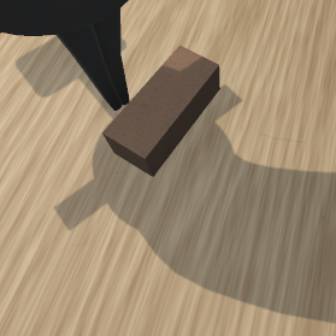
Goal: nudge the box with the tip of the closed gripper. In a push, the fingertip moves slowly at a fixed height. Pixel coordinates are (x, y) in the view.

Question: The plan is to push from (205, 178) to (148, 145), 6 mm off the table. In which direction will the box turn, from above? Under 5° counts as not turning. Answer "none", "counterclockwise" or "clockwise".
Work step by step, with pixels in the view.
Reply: In the view, it goes mostly left.
The center of mass is at (167, 108). Projected to the push's height, it's at (168, 114).
The push's line passes below the center of mass.
Pushing left, below the center of mass, turns it clockwise.
Answer: clockwise
